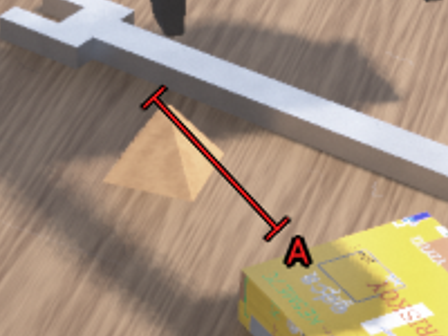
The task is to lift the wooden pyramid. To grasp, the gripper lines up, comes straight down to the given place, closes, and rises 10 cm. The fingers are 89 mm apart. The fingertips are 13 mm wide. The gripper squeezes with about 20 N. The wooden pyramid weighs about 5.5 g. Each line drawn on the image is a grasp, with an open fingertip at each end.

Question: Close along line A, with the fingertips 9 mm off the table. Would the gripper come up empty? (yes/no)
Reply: yes
